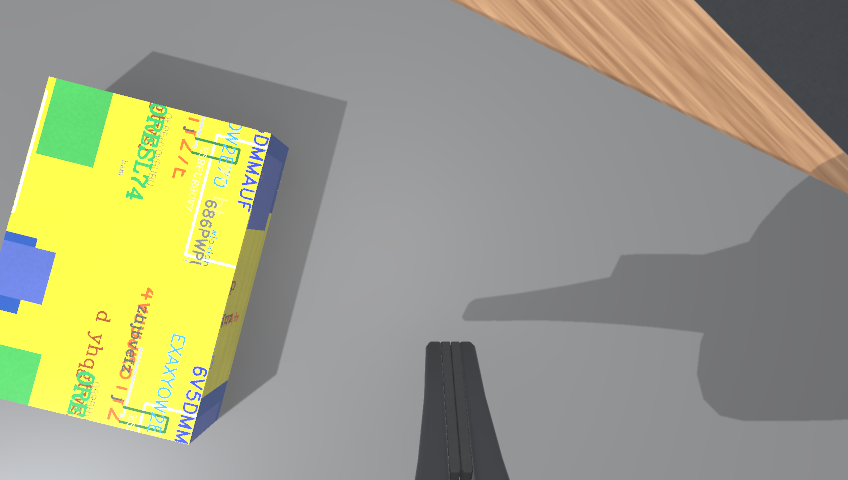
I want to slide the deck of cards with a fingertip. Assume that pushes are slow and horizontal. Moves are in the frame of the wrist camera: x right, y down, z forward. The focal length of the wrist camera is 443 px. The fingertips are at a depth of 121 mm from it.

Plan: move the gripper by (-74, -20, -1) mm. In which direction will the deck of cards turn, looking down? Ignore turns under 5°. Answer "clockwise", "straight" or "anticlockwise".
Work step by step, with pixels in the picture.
The push goes from (449, 346) to (175, 274).
In the picture, it goes mostly left.
The center of mass is at (138, 259). Projected to the push's height, it's at (133, 259).
The push's line passes through the center of mass.
Pushing left, through the center of mass, slides it with almost no turn.
Answer: straight

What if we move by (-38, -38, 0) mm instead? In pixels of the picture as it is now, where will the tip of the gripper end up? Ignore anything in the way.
(310, 206)
